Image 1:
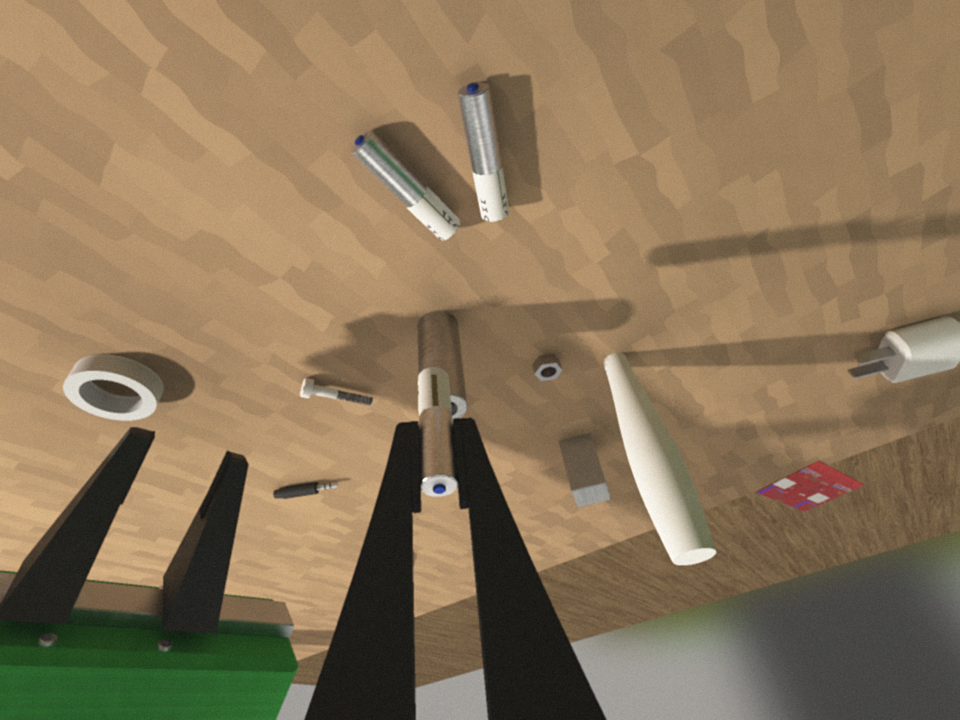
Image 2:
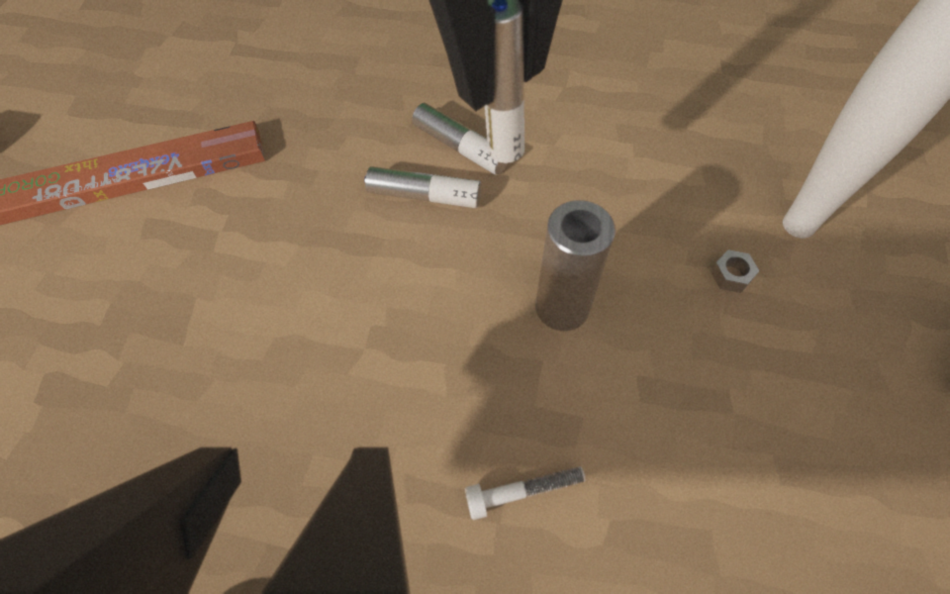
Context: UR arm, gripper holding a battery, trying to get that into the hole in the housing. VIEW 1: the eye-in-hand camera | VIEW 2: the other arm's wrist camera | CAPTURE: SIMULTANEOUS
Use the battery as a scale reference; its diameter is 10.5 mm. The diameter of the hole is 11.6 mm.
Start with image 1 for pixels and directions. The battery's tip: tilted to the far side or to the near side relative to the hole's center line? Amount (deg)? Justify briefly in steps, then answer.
If it were straight, the battery would be seen about 49° from end-on
It's seen about 43° from end-on
Its rear end leans 49 - 43 = 6° to the near side, so its tip points to the far side
So: Far side, 6°

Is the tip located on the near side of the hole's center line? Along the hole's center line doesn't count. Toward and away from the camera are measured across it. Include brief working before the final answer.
Image 1: tip at (433, 377), hole at (443, 409)
Image 2: tip at (506, 150), hole at (581, 226)
Let g be the gap along the axis, d the offset away from image 1's camera, and s the offset to the right in image 1
s ≈ -3.0 mm
In image 1 it looks -11.2 mm out along the axis: 0.8 g + 0.6 d + 0.01 s = -11.2
In image 2 it looks 16.7 mm out along the axis: 0.59 g - 0.46 d + 0.66 s = 16.7
Solving: g = 8.4 mm, d = -29.8 mm
So: Yes
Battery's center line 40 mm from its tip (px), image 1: (438, 474)
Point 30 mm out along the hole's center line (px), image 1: (448, 476)
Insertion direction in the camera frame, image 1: [-0.11, -0.73, 0.68]
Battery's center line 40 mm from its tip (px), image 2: (500, 23)
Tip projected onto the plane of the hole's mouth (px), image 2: (505, 170)
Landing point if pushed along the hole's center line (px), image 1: (432, 359)

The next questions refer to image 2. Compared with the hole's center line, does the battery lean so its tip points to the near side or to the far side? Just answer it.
Near side

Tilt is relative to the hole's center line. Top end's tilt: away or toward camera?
away
